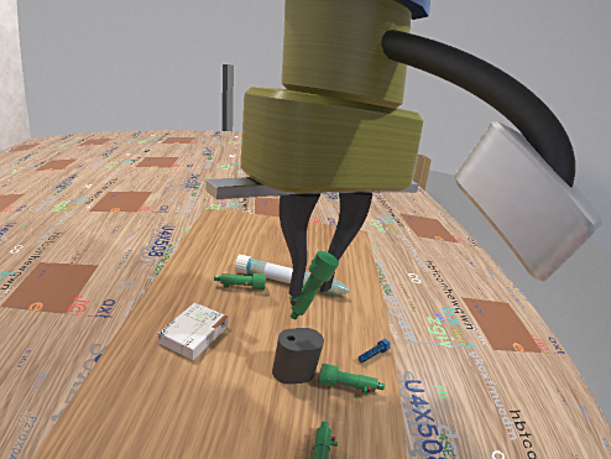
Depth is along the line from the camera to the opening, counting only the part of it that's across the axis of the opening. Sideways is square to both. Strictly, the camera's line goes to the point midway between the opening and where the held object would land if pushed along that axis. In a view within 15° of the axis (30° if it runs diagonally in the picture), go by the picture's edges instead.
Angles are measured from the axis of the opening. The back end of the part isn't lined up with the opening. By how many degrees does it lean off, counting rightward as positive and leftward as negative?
+17.4°
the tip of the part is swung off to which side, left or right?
left
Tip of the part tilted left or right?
Left
